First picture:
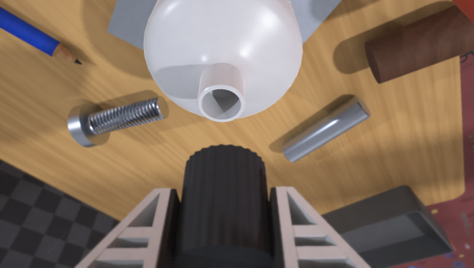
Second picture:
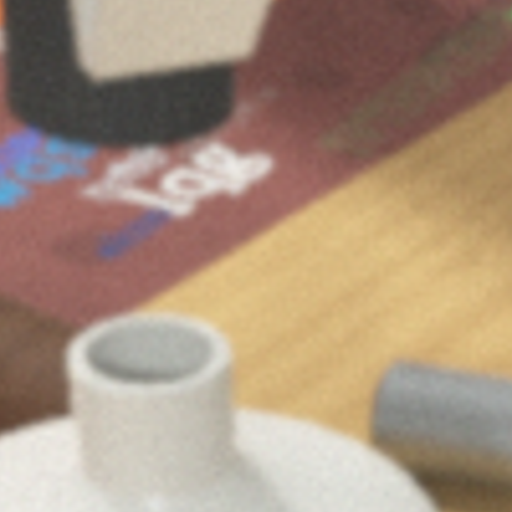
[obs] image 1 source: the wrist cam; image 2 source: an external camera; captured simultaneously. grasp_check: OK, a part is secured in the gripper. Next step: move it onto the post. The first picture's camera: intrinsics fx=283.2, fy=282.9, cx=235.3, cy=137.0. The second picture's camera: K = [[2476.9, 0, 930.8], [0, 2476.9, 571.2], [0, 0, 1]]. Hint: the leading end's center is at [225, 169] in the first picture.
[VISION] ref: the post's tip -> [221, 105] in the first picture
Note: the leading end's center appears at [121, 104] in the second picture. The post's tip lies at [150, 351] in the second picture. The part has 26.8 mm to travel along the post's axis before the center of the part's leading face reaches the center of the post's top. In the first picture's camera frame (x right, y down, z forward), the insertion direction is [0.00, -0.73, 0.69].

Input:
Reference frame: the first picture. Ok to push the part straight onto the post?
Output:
Not yet. Move the part 2 mm to the left. Then push it straight on.
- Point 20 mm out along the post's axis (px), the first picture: [218, 150]
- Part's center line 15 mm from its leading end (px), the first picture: [224, 223]
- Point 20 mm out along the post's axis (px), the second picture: [137, 176]
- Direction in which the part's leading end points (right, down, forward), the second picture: [-0.14, 0.83, 0.55]
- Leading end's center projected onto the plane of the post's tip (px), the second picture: [140, 343]
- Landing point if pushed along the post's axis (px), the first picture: [227, 104]
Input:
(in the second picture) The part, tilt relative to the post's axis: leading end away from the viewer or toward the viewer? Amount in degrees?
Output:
1 deg toward
